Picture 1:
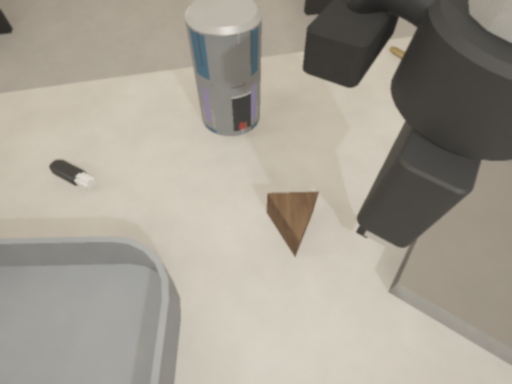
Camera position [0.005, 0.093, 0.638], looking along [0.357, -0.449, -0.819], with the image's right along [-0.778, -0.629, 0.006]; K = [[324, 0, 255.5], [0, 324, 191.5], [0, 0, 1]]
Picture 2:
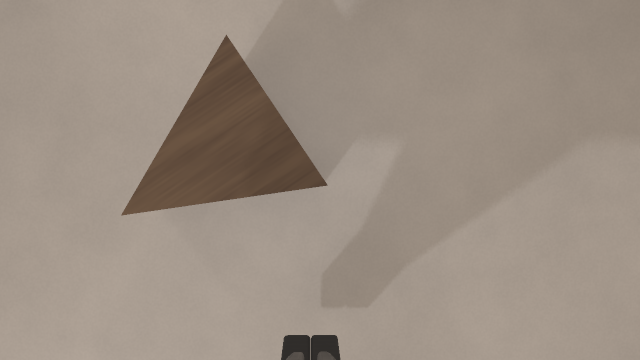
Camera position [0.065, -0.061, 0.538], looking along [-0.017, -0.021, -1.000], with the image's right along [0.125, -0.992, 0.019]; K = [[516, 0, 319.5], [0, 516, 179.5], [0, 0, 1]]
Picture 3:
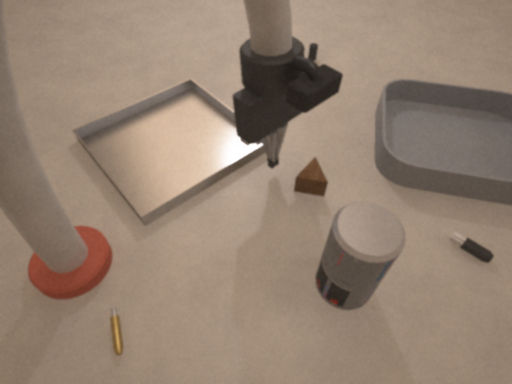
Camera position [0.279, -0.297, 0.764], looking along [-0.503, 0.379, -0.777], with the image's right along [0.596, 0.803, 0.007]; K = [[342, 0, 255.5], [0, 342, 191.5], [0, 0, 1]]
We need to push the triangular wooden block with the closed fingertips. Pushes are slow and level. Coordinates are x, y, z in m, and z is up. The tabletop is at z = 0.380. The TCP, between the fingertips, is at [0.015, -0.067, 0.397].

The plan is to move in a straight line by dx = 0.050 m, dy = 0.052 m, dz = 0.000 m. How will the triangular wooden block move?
It slides, and turns clockwise by about 45° (seen from above).
